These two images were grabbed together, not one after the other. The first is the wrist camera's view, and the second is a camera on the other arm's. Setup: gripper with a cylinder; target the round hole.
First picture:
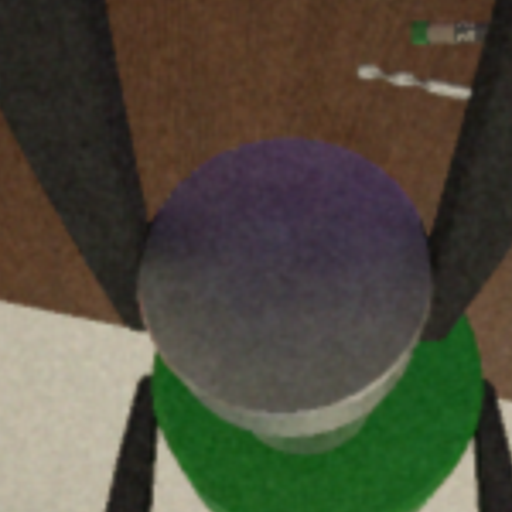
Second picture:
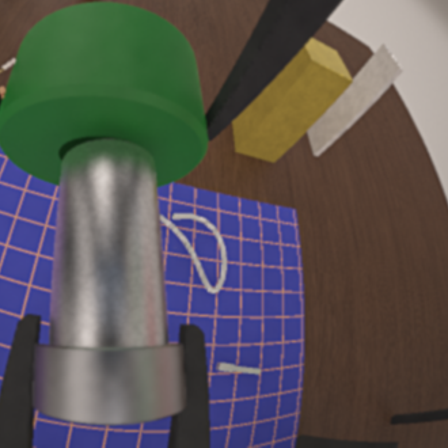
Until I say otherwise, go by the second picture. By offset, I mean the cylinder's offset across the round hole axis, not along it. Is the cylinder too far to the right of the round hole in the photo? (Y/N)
Y
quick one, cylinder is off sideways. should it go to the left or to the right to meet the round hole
to the left
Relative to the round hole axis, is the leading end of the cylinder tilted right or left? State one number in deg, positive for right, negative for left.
-3
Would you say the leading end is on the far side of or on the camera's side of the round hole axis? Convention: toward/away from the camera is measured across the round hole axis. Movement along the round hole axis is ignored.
Camera's side
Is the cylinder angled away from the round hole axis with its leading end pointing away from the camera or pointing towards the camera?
Away
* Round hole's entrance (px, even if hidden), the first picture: [315, 368]
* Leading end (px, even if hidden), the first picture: [304, 386]
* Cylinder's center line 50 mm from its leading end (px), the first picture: [291, 310]
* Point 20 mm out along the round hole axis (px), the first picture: [318, 327]
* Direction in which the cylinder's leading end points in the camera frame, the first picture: [0.01, 0.28, 0.96]
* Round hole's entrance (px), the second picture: [101, 158]
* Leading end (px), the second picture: [108, 162]
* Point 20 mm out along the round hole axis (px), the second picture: [97, 220]
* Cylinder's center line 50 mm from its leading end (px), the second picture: [108, 344]
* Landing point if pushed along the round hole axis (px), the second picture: [109, 151]
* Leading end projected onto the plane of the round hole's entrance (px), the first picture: [304, 392]
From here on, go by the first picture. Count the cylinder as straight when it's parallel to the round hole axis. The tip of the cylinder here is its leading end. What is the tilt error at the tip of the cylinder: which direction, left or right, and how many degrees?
Right, 2°
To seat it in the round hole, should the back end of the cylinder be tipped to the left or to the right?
right
